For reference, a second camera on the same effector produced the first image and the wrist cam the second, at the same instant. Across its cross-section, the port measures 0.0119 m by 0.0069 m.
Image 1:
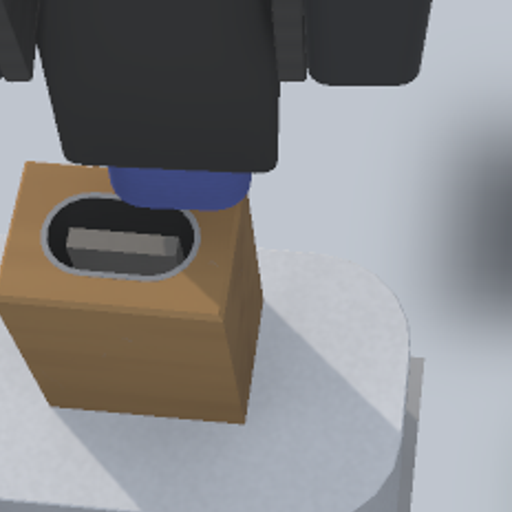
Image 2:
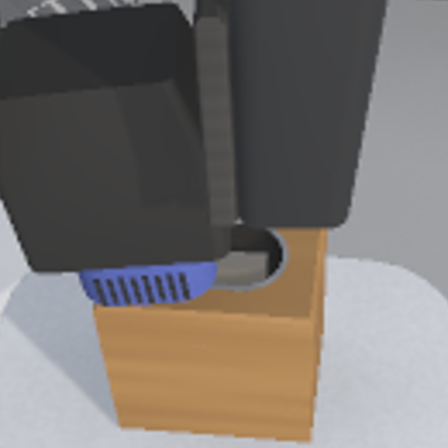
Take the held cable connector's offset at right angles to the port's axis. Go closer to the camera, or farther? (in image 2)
Farther.

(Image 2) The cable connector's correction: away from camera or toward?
Away from the camera.

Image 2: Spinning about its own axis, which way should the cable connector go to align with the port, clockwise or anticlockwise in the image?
It should go clockwise.

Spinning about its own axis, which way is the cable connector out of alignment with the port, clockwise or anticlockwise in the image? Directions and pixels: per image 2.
It's out anticlockwise.

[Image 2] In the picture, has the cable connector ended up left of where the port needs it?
Yes

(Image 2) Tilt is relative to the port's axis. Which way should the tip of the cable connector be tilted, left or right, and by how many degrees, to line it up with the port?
Left, 4 degrees

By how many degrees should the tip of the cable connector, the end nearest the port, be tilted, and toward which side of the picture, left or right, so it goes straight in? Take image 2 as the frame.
4° to the left
